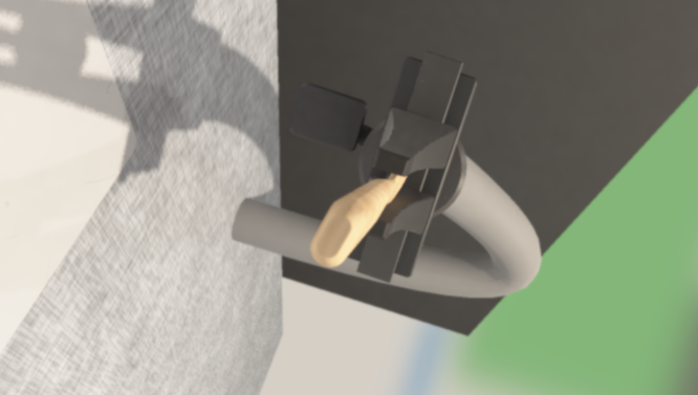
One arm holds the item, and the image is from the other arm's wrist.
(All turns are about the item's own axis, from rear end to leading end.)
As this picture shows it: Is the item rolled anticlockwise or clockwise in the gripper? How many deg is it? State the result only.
13° clockwise

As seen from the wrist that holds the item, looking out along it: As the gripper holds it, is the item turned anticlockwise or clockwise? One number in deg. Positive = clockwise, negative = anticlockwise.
-13

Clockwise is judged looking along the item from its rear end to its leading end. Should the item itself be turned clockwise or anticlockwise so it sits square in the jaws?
Clockwise

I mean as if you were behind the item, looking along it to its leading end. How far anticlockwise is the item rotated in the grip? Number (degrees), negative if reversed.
13
